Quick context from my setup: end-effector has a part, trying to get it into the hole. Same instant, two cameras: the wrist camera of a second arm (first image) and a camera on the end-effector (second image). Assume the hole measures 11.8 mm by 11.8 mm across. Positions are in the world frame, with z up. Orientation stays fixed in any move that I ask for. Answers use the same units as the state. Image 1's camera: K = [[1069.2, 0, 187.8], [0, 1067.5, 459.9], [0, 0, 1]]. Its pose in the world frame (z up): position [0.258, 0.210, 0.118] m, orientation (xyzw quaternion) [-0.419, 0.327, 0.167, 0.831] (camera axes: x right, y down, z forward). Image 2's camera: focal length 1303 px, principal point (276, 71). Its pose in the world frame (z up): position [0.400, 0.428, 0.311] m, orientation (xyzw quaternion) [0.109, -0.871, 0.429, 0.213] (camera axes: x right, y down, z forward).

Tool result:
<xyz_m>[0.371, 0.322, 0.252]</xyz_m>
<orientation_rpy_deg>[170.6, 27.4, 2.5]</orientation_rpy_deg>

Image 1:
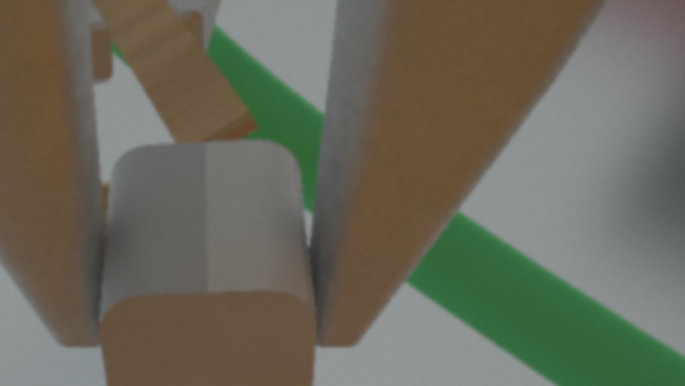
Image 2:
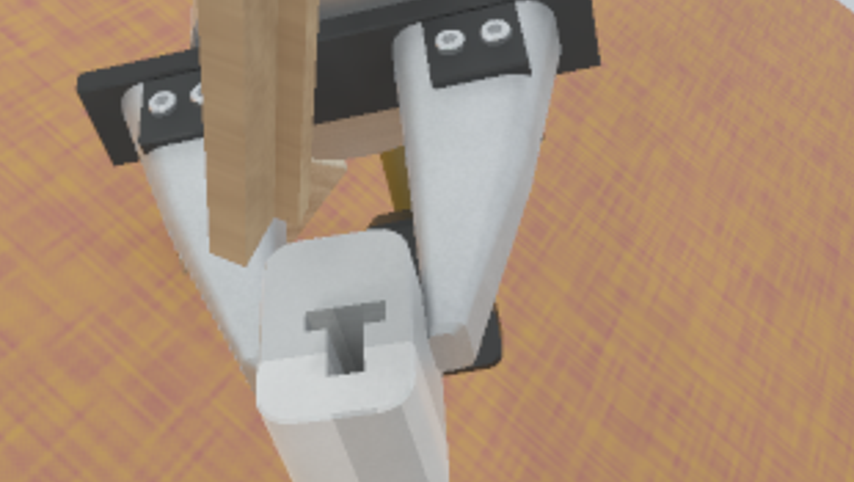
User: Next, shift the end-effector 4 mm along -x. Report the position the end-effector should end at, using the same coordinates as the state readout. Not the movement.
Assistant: [0.367, 0.322, 0.252]

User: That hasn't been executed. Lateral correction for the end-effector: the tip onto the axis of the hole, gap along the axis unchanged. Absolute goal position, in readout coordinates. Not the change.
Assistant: [0.367, 0.318, 0.256]
